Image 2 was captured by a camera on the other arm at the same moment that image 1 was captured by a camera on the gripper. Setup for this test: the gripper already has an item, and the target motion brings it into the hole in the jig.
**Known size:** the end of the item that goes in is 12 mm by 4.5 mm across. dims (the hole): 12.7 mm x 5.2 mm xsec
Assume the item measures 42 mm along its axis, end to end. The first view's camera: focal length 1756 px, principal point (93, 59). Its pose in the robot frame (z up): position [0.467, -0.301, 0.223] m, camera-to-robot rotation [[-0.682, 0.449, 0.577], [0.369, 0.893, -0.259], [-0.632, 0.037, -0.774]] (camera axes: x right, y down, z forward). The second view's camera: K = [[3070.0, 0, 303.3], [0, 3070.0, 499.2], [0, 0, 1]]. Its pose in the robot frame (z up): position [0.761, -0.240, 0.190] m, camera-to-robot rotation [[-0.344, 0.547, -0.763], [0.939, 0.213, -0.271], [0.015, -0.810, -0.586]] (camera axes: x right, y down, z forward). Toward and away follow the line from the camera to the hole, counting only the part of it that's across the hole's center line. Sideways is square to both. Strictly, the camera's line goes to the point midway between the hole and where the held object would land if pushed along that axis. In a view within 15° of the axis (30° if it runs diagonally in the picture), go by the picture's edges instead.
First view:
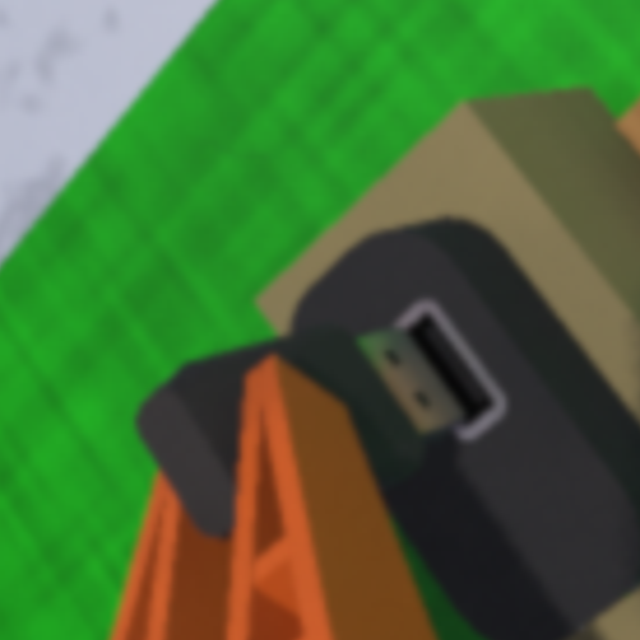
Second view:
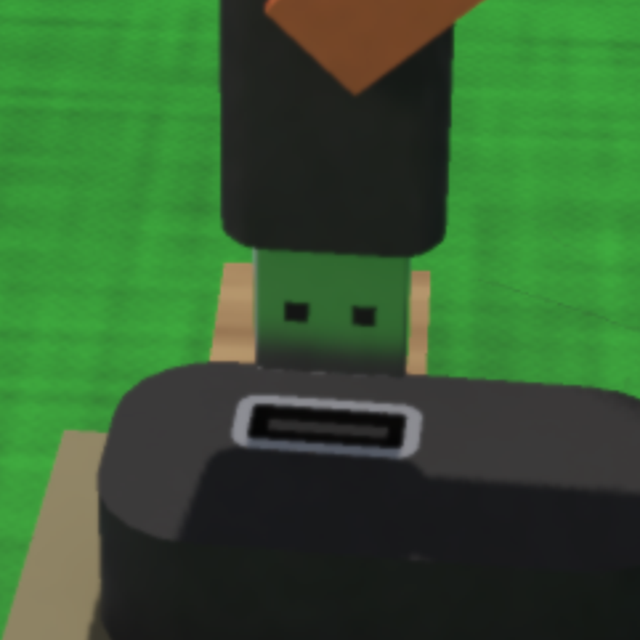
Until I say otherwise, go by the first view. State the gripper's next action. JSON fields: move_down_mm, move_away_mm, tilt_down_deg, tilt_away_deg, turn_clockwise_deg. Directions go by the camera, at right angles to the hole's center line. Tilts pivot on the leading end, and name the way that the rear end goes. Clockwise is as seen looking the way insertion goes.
{"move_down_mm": -0.2, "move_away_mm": 0.1, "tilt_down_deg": 0, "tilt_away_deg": 0, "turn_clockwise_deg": 0}
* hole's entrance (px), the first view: (446, 369)
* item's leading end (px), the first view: (419, 381)
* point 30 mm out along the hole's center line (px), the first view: (300, 422)
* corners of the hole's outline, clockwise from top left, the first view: (397, 335), (427, 309), (497, 404), (465, 430)
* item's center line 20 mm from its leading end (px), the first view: (320, 416)
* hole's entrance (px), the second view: (327, 426)
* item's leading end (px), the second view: (332, 359)
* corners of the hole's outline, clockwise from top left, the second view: (253, 403), (407, 414), (402, 450), (245, 439)
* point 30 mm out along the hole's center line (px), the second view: (334, 97)
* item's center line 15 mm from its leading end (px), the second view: (334, 195)
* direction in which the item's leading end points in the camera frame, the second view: [-0.01, 0.81, 0.58]
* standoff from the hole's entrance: 6.4 mm
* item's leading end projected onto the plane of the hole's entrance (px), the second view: (330, 426)
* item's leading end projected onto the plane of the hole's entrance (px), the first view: (448, 371)

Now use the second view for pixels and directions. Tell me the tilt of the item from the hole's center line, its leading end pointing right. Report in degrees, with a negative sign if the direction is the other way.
0

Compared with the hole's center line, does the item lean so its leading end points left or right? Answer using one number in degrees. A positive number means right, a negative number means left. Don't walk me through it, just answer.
0
